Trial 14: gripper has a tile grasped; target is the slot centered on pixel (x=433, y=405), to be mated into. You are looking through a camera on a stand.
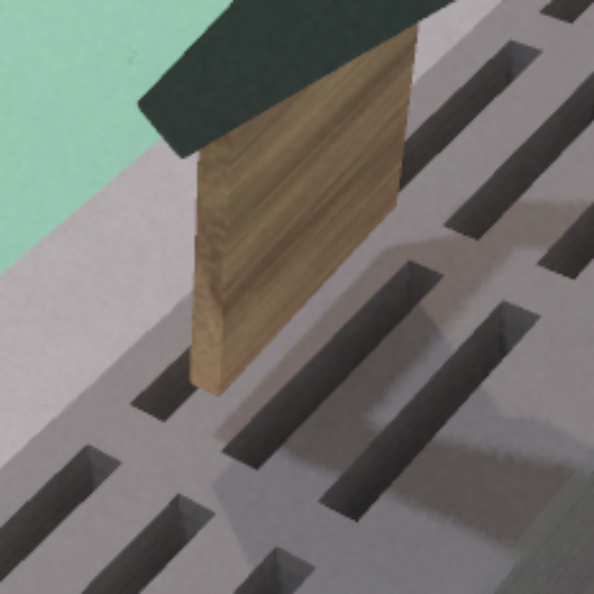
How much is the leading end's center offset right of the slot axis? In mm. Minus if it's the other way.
-15

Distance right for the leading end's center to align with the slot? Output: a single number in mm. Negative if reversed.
+15
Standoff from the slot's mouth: 9 mm

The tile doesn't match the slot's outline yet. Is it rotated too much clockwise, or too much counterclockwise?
It's rotated too much counterclockwise.

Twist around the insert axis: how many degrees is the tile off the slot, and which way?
2.1°, counterclockwise

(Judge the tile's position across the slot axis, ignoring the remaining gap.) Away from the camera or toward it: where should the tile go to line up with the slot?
Toward it

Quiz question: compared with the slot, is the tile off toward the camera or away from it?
Away from it
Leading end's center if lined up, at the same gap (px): [437, 345]
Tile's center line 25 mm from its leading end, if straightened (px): [298, 108]

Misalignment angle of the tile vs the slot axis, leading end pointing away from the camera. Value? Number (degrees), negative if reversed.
+2.4

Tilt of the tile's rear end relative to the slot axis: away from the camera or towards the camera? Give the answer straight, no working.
Towards
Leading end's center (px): [297, 291]
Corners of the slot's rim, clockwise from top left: [502, 299], [541, 316], [357, 522], [316, 501]

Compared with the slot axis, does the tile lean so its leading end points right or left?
Left
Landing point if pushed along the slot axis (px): [297, 350]
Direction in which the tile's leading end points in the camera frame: [0.07, 0.75, 0.66]
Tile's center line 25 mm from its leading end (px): [312, 115]
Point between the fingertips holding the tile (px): [287, 24]
